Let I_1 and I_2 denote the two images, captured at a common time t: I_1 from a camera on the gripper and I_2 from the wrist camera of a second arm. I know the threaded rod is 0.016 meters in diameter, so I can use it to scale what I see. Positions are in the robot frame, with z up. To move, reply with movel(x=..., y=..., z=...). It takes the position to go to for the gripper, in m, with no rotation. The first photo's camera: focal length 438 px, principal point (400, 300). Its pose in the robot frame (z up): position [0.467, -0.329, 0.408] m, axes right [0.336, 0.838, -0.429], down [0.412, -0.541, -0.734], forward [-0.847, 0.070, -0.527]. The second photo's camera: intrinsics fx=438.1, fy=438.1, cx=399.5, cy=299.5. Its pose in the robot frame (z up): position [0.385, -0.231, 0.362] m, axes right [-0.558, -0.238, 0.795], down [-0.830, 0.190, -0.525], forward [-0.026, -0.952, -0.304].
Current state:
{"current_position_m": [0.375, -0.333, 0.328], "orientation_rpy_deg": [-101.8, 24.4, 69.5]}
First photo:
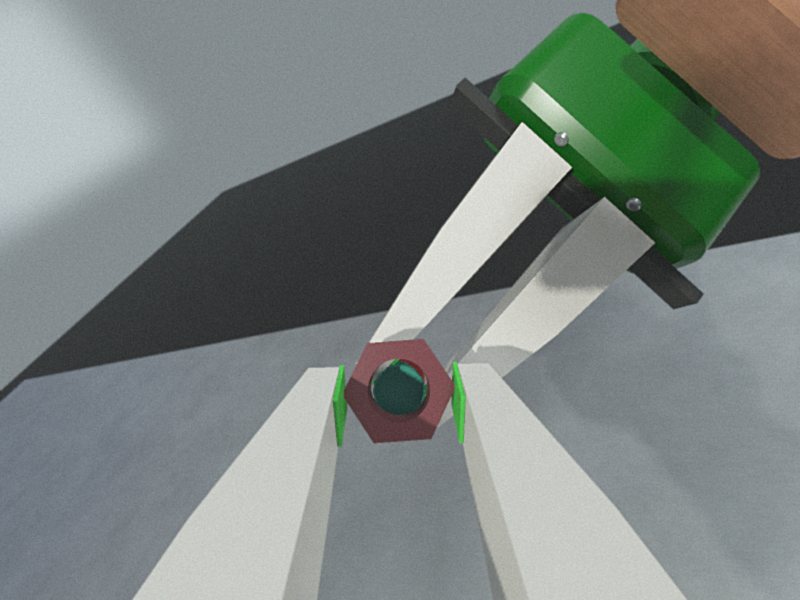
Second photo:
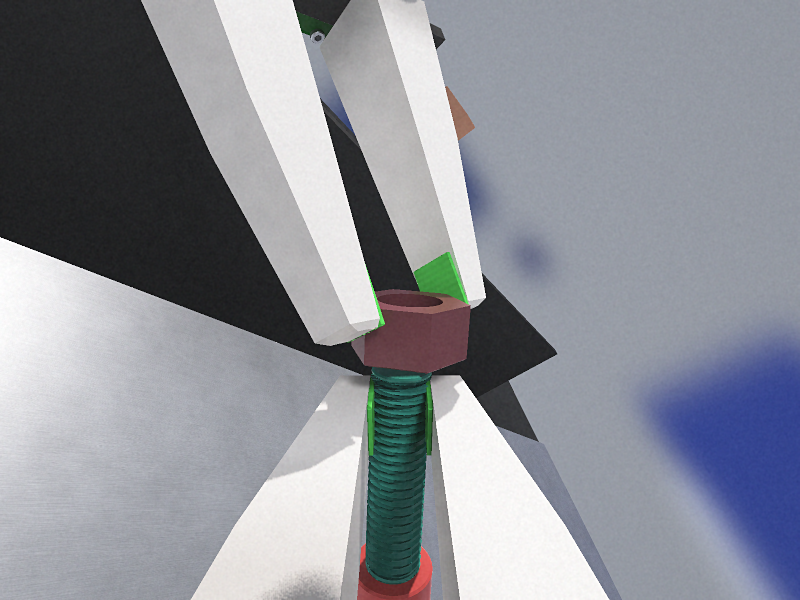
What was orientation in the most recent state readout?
[-101.8, 24.4, 69.5]
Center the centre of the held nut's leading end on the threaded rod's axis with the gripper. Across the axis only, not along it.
movel(x=0.376, y=-0.334, z=0.327)
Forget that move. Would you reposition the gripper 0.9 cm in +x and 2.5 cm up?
movel(x=0.384, y=-0.333, z=0.353)
